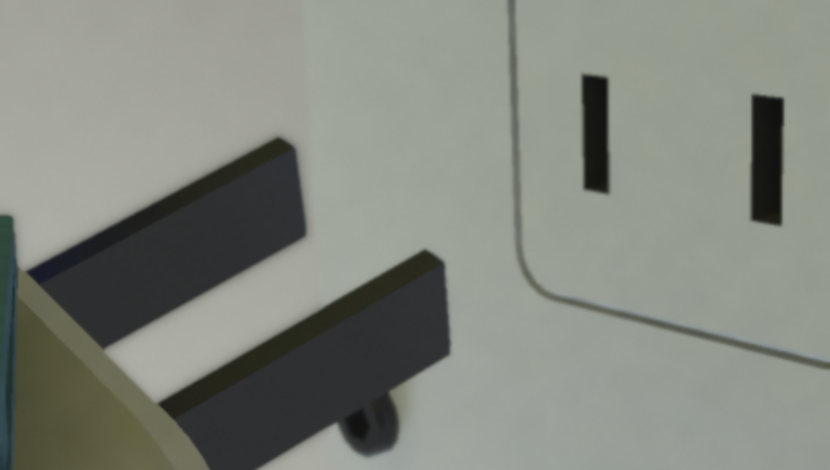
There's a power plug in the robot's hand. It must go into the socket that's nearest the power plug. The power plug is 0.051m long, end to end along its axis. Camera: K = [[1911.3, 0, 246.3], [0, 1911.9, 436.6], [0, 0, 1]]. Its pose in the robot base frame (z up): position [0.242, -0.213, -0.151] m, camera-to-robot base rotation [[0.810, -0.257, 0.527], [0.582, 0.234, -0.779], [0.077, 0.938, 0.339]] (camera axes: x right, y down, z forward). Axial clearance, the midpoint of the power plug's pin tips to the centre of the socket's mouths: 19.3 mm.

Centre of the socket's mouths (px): x=677, y=146
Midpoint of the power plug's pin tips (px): x=368, y=239
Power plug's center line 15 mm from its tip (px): x=131, y=373
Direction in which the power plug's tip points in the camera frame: [0.82, -0.48, 0.32]
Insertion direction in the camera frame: [0.81, -0.26, 0.53]
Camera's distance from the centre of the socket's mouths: 11.1 cm
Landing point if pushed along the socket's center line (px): x=626, y=172
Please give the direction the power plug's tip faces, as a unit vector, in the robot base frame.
[0.95, 0.12, -0.28]
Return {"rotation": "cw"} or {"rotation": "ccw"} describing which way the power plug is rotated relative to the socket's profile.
{"rotation": "cw"}
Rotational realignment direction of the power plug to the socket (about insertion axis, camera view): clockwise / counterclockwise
counterclockwise
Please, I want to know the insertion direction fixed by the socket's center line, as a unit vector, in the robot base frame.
[1.00, 0.00, 0.00]
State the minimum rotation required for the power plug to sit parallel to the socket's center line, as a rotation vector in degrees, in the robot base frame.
[0, -16, -7]
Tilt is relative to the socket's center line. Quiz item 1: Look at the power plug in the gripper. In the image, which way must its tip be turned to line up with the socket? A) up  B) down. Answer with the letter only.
B
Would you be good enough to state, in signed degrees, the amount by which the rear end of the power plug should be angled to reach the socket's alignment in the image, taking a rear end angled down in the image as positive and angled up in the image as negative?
-14°
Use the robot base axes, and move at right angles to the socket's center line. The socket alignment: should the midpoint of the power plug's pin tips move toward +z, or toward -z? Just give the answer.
-z
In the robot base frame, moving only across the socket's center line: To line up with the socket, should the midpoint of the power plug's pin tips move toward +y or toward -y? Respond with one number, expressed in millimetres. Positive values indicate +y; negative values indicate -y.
3.9
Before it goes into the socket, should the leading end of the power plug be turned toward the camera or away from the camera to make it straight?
away
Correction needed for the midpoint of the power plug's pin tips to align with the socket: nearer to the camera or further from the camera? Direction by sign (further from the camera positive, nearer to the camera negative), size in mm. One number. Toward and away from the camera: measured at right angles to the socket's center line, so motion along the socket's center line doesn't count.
-4.3
